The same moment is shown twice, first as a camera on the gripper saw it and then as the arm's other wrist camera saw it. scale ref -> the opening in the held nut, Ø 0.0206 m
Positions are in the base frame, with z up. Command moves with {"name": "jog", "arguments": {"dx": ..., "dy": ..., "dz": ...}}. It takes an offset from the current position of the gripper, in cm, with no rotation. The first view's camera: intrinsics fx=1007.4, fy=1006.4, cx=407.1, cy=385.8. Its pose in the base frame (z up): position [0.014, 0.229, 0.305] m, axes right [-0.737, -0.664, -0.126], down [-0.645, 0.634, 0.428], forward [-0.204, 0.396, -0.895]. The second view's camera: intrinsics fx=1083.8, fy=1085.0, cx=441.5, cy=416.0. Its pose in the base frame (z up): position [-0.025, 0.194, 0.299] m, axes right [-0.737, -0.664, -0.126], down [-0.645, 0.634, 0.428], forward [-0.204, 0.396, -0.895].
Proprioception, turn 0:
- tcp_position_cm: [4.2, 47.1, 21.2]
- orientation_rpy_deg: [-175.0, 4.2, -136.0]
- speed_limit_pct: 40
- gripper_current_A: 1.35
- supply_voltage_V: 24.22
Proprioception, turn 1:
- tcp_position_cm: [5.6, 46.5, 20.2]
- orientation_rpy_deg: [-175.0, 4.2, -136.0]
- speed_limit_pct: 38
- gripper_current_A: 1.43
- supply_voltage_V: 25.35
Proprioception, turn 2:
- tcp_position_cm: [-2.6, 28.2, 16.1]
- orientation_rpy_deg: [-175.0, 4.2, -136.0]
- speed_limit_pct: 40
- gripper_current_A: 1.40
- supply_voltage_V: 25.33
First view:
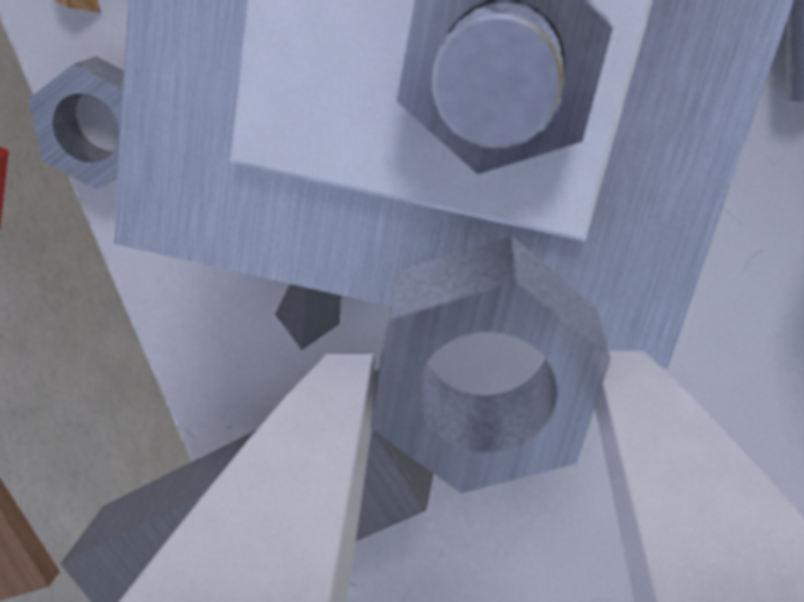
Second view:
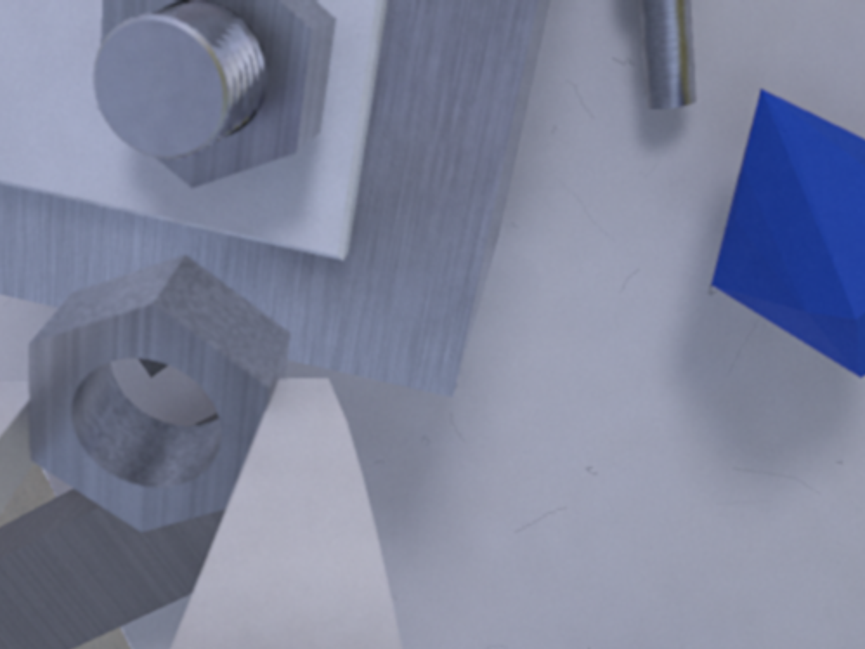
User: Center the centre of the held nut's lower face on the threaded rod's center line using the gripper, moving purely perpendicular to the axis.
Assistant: {"name": "jog", "arguments": {"dx": 2.6, "dy": -3.0, "dz": 0.0}}

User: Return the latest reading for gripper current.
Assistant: 1.40 A

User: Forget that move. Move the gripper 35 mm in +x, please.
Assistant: {"name": "jog", "arguments": {"dx": 3.5, "dy": 0.0, "dz": 0.0}}
